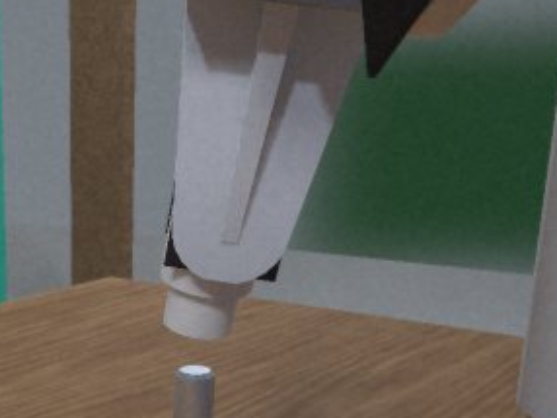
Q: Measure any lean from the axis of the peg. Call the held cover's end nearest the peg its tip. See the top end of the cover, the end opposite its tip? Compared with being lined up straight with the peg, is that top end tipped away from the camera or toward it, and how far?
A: Toward the camera, 10 degrees.
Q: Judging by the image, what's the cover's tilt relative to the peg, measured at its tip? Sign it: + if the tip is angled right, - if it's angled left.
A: -9°
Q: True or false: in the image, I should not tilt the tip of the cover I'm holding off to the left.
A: True
